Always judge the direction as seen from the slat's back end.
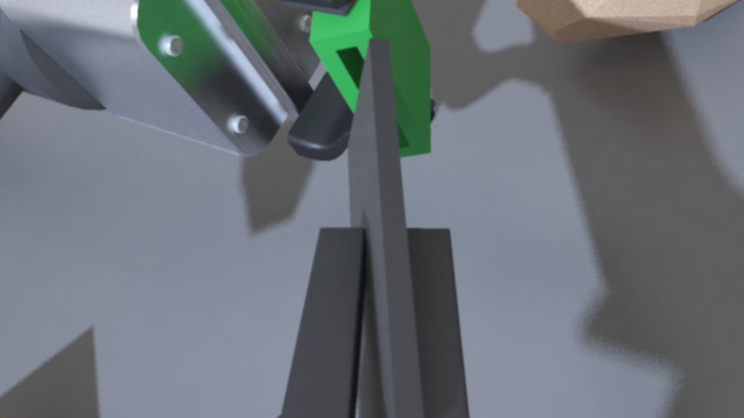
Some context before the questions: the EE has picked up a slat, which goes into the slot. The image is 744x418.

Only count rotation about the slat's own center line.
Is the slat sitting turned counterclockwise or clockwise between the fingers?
Clockwise
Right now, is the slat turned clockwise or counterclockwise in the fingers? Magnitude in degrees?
12 degrees clockwise
